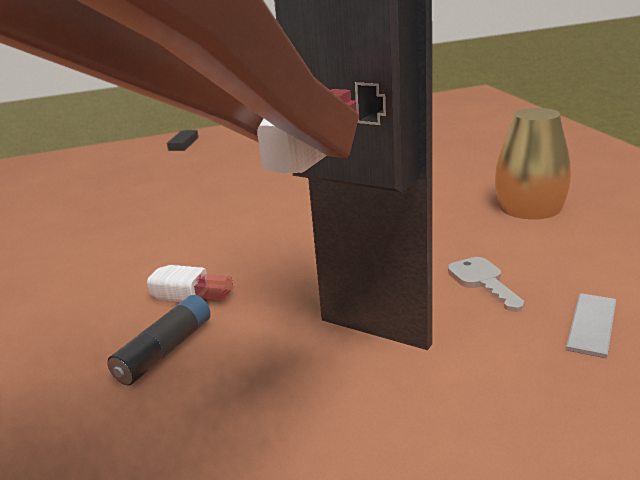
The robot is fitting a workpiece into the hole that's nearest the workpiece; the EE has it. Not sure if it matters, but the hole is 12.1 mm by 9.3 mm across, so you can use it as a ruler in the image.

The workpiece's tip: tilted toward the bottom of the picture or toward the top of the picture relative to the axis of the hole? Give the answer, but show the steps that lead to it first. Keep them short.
Tip at [343, 107]
30 mm back along its center line: [293, 137]
If it were straight, that would be at [290, 134]
The difference has a component of 3.8 px toward the bottom of the picture
At about 3.53 px/mm, that's 3.8 / 3.53 = 1.1 mm
Its tail end leans asin(1.1 / 30) = 2° that way, so its tip points toward the top of the picture
So: up
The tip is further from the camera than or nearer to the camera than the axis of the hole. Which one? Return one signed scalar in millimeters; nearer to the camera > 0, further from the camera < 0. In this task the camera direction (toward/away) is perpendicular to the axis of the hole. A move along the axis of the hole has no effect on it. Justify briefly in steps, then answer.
Tip at [343, 107], hole at [367, 103]
Gap along the axis ≈ 9.4 mm
Pushed straight in, it lands at [357, 99]
Its miss has a component of 7.2 px further from the camera
Scale that way ≈ 2.57 px/mm
Offset = 7.2 / 2.57 = 2.8 mm
So: -2.8
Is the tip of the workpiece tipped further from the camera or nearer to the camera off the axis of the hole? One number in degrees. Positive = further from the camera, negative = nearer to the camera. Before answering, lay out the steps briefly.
If it were straight, the workpiece would be seen about 34° from end-on
It's seen about 33° from end-on
Its tail end leans 34 - 33 = 1° nearer to the camera, so its tip points further from the camera
So: +1
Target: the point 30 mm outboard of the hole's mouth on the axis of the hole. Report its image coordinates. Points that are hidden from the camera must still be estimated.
[319, 130]
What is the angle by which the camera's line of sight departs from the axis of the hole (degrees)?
32
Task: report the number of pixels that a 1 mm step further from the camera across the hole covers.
2.6
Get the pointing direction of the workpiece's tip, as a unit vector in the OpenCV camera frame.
[0.50, -0.45, 0.74]
